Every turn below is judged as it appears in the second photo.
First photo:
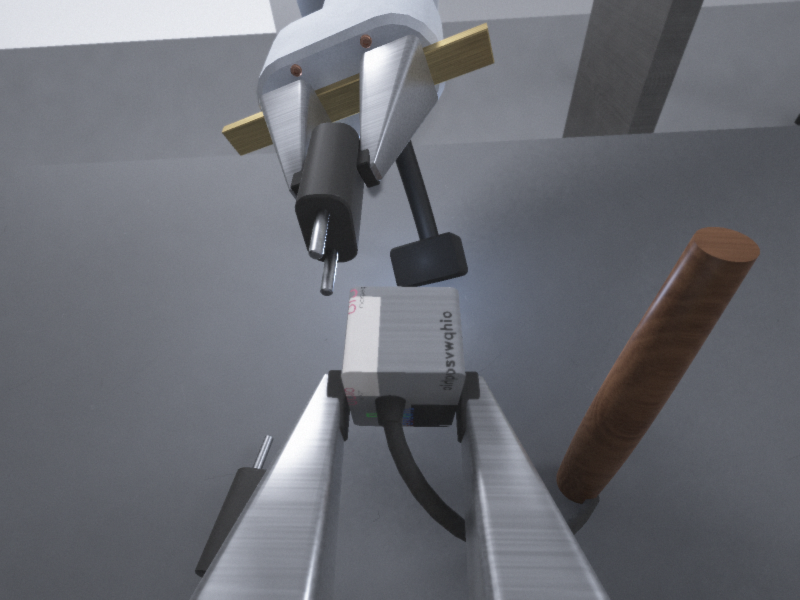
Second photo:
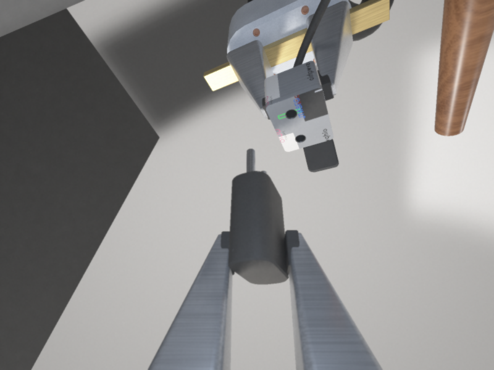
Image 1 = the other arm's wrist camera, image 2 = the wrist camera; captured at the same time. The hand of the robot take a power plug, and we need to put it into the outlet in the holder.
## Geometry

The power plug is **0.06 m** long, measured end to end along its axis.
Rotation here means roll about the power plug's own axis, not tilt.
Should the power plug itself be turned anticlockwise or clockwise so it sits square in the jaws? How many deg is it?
19° clockwise

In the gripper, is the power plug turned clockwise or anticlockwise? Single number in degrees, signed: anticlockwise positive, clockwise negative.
19
